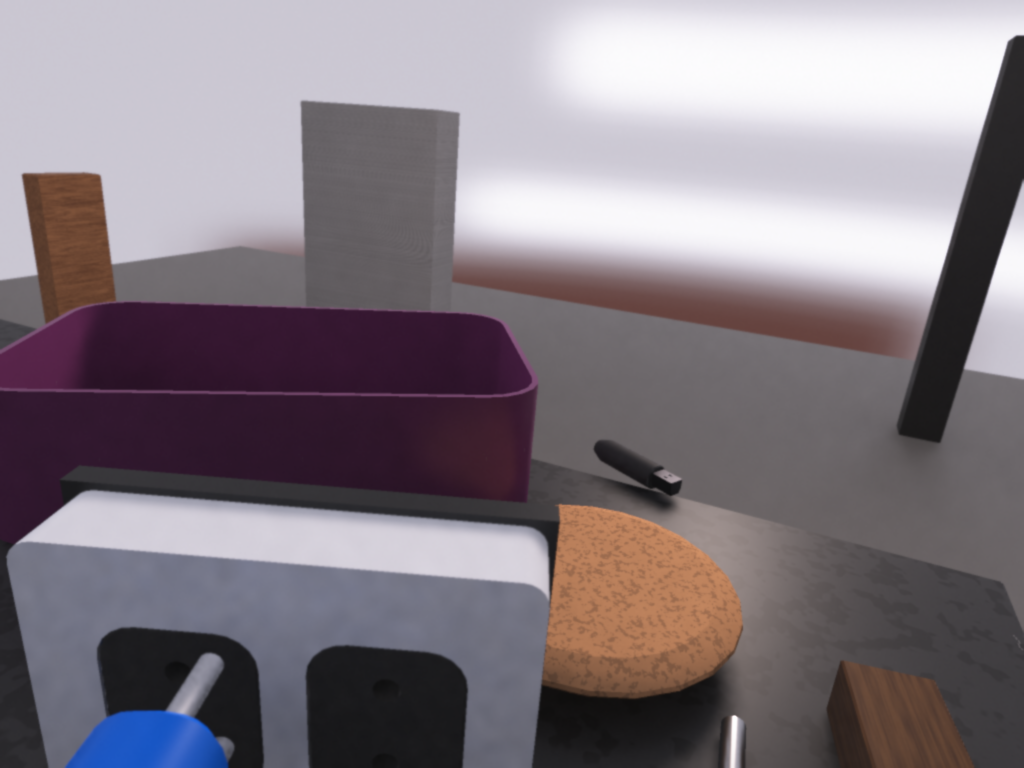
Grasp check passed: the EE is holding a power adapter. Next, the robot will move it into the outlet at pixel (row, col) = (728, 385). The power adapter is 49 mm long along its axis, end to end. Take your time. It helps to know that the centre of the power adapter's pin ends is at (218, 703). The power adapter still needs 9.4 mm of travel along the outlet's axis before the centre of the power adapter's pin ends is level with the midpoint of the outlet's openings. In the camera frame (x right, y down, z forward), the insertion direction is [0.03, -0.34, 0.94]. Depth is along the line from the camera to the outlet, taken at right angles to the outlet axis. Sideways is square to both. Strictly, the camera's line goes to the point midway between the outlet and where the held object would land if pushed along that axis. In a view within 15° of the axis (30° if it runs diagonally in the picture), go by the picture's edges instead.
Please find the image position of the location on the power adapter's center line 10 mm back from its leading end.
(192, 750)

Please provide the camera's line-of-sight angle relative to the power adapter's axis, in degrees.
49

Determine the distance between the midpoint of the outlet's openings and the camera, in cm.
15.5 cm

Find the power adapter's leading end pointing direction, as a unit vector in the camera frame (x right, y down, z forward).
[0.03, -0.34, 0.94]

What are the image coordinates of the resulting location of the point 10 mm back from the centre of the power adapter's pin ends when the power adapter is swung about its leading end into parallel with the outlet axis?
(192, 750)

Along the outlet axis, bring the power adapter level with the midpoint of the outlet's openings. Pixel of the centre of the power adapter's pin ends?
(239, 665)

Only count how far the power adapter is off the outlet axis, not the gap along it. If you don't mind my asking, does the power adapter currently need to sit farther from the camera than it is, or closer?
farther

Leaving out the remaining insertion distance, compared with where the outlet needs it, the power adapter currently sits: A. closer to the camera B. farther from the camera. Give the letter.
A

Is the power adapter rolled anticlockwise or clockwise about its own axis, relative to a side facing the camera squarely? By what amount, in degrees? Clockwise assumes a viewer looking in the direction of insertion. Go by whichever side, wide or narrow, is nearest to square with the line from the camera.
28° anticlockwise

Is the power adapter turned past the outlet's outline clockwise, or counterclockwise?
counterclockwise

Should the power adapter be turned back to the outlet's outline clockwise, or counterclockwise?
clockwise
